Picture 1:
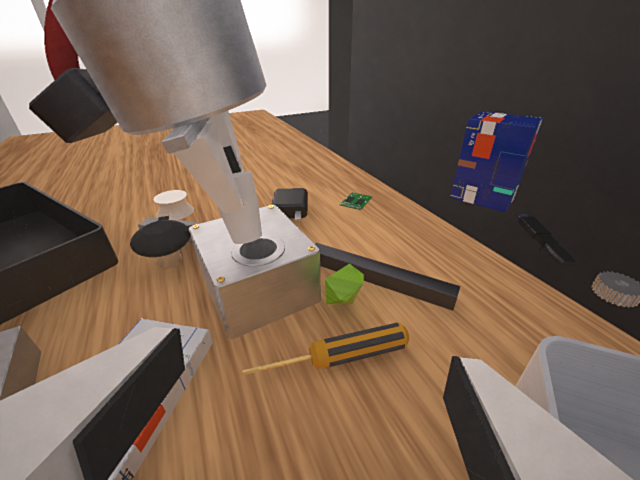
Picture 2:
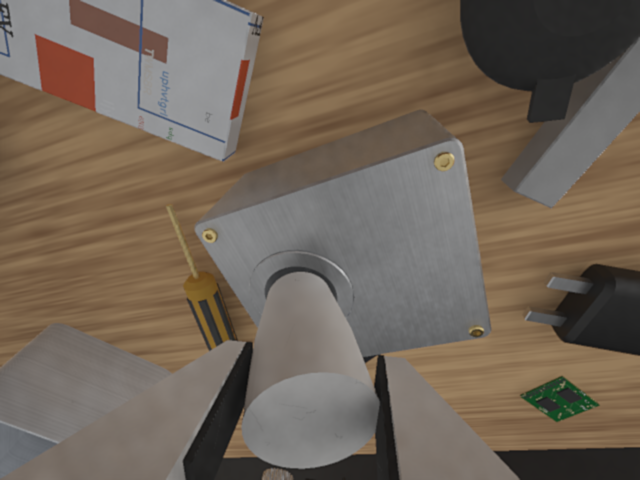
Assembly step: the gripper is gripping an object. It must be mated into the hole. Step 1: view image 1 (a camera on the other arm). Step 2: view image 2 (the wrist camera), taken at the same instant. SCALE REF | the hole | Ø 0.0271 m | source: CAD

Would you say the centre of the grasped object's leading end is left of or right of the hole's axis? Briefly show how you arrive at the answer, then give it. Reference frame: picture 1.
Tip at (247, 238), hole at (258, 248)
Gap along the axis ≈ 8.9 mm
Pushed straight in, it lands at (249, 248)
Its miss has a component of 8.7 px left
Scale that way ≈ 1.4 px/mm
Offset = 8.7 / 1.4 = 6.2 mm
Answer: left
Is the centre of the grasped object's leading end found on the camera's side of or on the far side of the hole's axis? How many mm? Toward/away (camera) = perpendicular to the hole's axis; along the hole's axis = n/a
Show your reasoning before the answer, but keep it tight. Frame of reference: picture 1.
Picture 1: tip at (247, 238), hole at (258, 248)
Picture 2: tip at (299, 299), hole at (300, 296)
Let g be the gap along the axis, d the offset away from picture 1's camera, and s the offset to the right in picture 1
s ≈ -6.2 mm
In picture 1 it looks 8.5 mm out along the axis: 0.83 g + 0.56 d + 0.01 s = 8.5
In picture 2 it looks -0.1 mm across the axis (right is positive): 0.94 d + 0.33 s = -0.1
Solving: g = 8.9 mm, d = 2.1 mm
Answer: 2.1 mm to the far side
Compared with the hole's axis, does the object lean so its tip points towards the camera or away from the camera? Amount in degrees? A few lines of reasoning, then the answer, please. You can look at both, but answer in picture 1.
Tip at (247, 238)
20 mm back along its center line: (240, 211)
If it were straight, that would be at (243, 213)
The difference has a component of 3.4 px away from the camera
At about 0.68 px/mm, that's 3.4 / 0.68 = 5.0 mm
Its rear end leans asin(5.0 / 20) = 14° that way, so its tip points towards the camera
Answer: 14 deg towards
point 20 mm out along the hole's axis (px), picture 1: (254, 224)
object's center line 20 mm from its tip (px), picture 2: (304, 341)
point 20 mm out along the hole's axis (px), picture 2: (289, 338)
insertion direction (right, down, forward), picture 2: [0.11, -0.52, 0.84]
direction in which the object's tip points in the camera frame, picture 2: [-0.13, -0.42, 0.90]
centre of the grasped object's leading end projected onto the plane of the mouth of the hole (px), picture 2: (303, 283)
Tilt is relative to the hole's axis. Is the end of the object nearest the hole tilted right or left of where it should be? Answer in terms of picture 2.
left
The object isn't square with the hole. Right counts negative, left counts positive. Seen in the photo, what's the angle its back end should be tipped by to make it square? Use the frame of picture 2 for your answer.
12°
